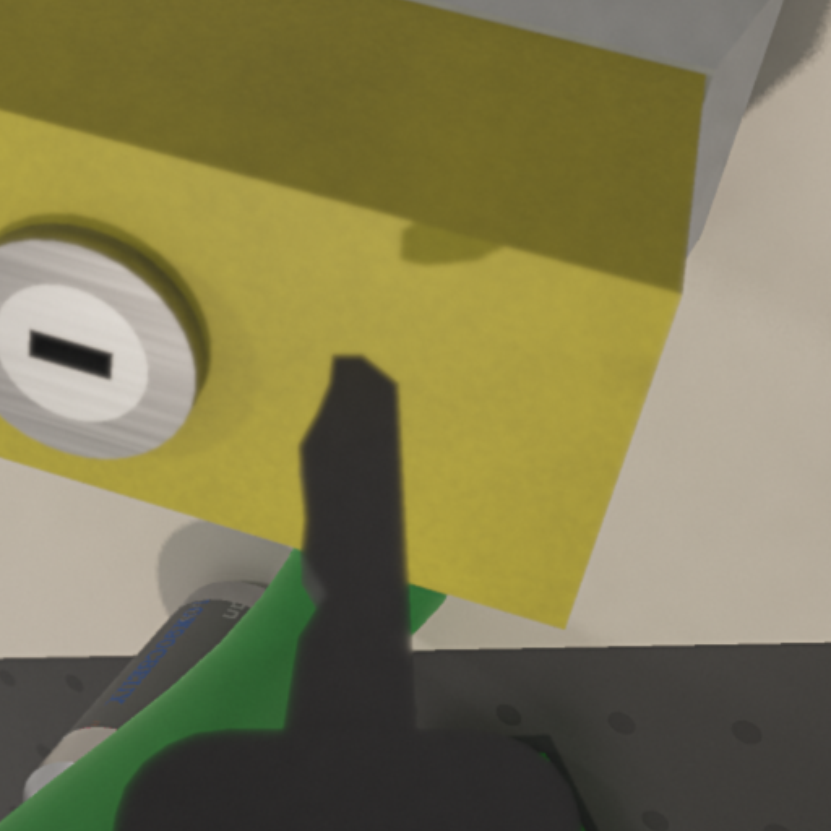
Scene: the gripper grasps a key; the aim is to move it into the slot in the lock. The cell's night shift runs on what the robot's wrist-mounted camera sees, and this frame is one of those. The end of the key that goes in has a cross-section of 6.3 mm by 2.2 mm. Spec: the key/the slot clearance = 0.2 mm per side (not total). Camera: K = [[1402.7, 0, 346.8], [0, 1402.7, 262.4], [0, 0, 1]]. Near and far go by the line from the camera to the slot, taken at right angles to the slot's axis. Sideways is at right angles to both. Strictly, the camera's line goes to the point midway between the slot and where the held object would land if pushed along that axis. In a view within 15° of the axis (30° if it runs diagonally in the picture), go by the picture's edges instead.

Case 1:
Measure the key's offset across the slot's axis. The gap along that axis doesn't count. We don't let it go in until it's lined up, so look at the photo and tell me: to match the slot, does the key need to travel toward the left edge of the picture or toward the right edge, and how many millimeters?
Toward the left edge, 16.7 mm
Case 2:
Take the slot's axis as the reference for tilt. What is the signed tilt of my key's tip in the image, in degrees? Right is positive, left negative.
-13°
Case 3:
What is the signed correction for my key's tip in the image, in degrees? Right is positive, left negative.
13°
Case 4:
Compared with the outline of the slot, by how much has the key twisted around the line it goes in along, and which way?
Anticlockwise, 9°.
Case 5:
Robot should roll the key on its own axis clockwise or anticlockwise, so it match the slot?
clockwise
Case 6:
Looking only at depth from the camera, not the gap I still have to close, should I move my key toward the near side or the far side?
Toward the far side.
